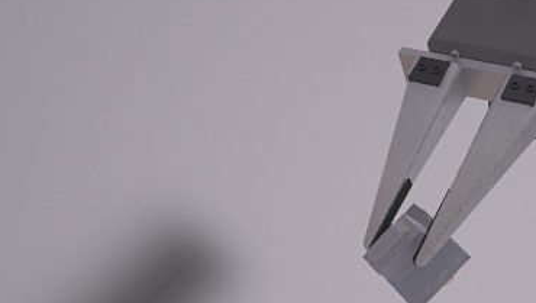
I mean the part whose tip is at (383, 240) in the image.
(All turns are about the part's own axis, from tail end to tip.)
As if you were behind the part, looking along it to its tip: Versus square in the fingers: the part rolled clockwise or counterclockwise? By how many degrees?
counterclockwise, 28.4°

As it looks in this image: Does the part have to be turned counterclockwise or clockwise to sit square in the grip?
counterclockwise

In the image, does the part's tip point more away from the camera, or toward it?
toward
